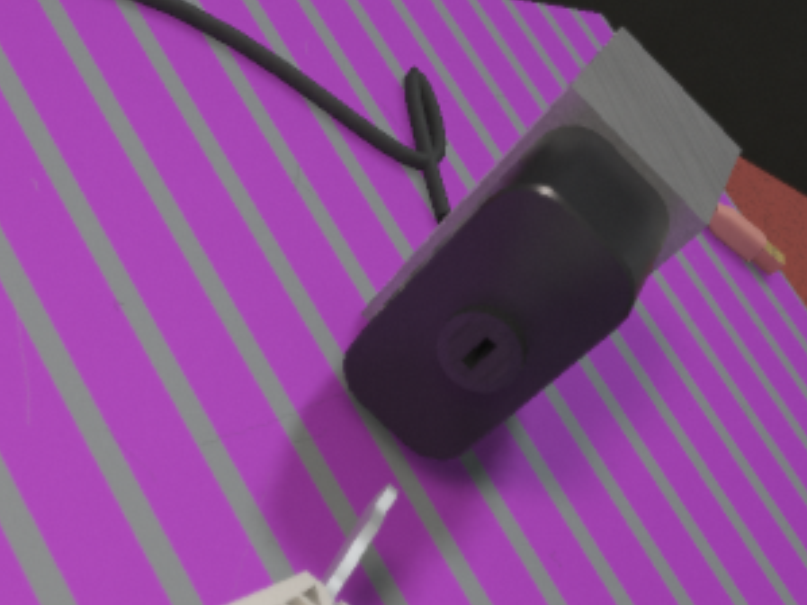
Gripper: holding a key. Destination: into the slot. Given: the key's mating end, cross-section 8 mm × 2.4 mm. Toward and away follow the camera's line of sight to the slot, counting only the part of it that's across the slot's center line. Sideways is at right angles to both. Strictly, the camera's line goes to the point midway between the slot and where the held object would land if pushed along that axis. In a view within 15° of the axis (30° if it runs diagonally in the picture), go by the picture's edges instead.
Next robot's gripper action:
Swing the key's back end 5.2° toward the camera, pivoting on its tip. Move the key 11.3 mm toward the camera. Then guide it straight in.
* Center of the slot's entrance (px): [478, 353]
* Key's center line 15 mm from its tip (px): [359, 539]
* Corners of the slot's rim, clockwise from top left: [460, 360], [486, 336], [497, 346], [470, 370]
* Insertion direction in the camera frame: [0.42, -0.59, 0.69]
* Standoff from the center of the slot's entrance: 39.6 mm
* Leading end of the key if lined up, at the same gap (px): [413, 450]
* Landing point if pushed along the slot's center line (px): [455, 391]
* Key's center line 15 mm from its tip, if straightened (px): [360, 534]
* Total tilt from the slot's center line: 5.3°
